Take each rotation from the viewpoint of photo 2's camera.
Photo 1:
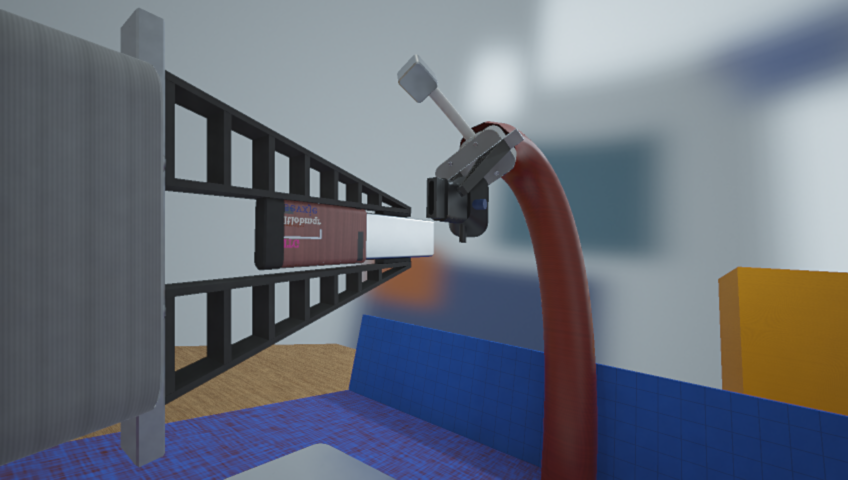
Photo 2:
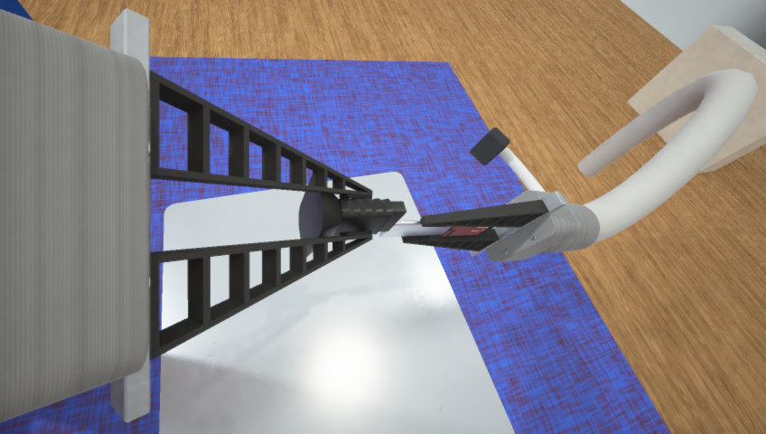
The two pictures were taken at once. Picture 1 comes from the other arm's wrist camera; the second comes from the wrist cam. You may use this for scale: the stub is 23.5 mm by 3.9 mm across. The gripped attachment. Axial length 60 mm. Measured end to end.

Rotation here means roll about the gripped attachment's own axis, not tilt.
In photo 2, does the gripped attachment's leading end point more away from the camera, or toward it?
away

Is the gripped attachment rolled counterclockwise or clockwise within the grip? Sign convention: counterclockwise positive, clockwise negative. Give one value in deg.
30
